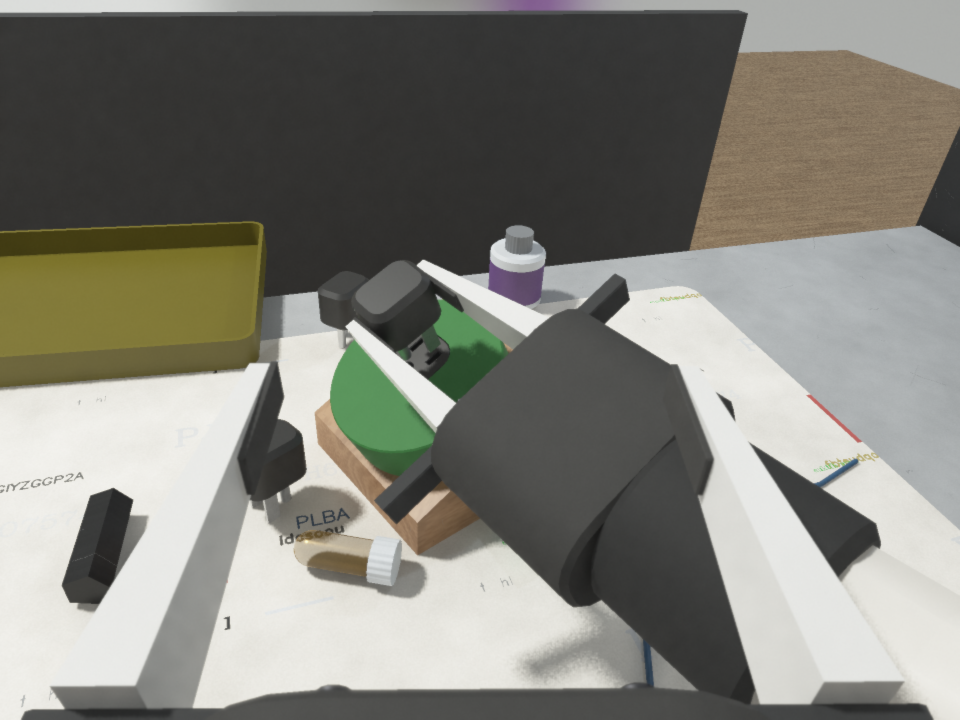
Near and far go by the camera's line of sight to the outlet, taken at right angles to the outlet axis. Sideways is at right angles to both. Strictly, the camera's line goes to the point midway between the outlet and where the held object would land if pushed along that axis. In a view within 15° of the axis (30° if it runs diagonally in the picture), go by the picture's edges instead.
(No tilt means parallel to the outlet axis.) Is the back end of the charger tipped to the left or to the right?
right
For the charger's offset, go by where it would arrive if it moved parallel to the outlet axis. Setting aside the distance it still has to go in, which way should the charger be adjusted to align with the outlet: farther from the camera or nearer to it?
Farther
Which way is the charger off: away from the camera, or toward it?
toward
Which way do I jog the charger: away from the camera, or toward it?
away
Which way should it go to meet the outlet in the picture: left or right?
Left
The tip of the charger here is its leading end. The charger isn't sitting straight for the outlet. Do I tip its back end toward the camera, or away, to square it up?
Away
